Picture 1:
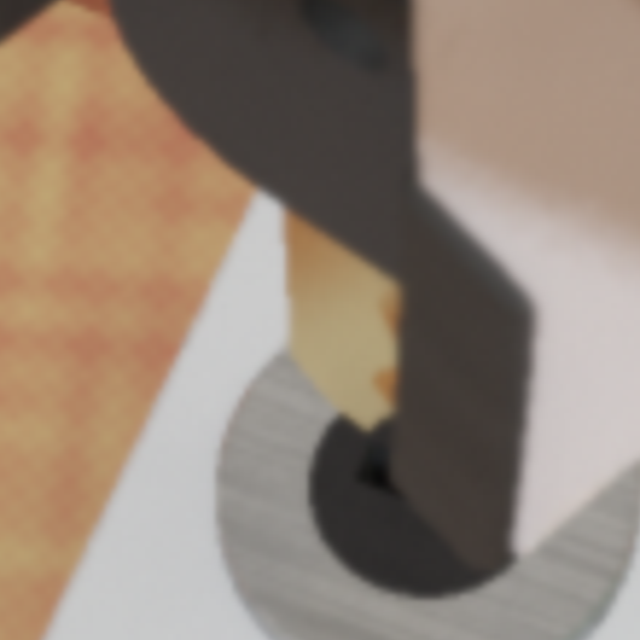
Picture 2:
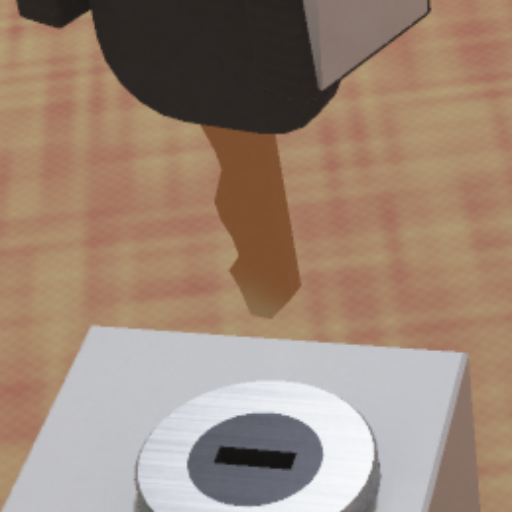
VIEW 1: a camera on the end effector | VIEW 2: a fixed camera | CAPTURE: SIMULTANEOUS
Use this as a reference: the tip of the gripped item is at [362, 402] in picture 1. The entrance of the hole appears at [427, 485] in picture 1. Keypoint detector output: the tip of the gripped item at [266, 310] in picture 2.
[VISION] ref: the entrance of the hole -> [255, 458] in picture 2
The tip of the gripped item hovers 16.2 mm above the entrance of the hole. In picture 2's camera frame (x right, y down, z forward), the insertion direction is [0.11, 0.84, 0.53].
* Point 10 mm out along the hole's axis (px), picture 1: [426, 415]
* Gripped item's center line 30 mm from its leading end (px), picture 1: [366, 132]
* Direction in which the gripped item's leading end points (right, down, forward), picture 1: [0.00, 0.32, 0.95]
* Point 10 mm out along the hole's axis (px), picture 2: [243, 380]
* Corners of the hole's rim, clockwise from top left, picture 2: [220, 446], [297, 453], [291, 470], [213, 463]
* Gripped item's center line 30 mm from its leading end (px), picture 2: [216, 37]
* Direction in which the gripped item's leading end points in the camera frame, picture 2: [0.15, 0.85, 0.50]
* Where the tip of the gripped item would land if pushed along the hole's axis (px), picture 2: [284, 439]
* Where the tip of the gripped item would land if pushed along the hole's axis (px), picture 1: [370, 518]
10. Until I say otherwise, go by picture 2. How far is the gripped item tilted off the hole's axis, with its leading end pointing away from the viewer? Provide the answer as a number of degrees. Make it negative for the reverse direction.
-2
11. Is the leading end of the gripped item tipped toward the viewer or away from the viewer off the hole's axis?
Toward
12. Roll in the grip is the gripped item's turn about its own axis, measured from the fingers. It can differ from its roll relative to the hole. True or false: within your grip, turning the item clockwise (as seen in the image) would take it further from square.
False
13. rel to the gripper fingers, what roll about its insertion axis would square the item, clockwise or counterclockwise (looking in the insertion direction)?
clockwise
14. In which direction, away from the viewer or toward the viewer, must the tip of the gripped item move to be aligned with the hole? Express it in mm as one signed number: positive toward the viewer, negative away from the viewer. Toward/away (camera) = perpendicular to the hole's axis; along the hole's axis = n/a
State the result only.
2.1
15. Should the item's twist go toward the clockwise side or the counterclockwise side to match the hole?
counterclockwise
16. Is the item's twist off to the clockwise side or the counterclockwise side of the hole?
clockwise
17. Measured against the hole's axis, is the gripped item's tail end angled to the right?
No
